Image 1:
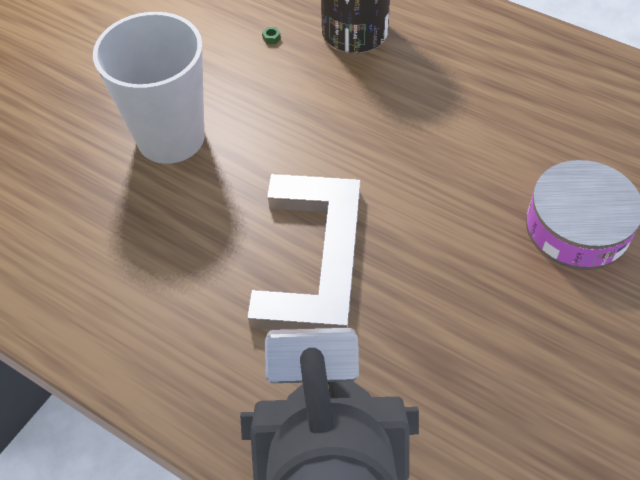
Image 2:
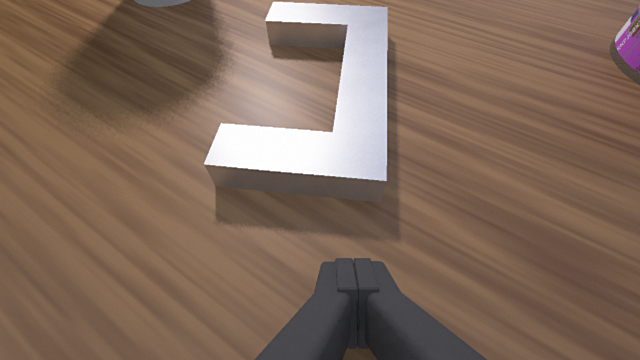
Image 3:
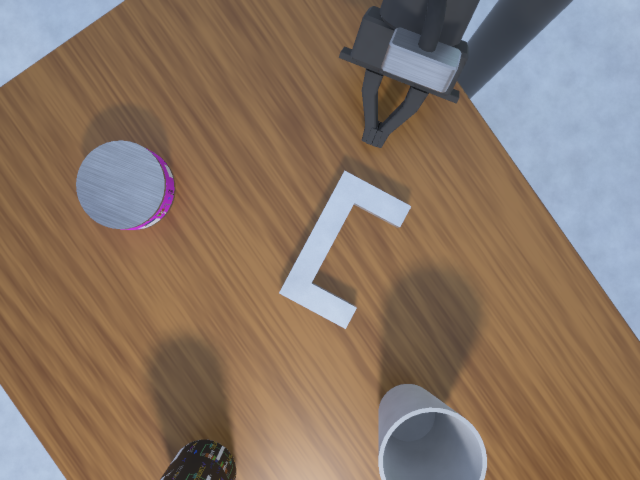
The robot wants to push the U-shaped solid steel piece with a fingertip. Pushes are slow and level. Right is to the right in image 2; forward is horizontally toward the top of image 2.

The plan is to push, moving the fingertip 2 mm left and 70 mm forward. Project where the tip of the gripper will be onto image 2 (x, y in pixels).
(338, 133)

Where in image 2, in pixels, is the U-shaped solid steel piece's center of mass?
(333, 82)

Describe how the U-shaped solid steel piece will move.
It slides along with almost no turn.
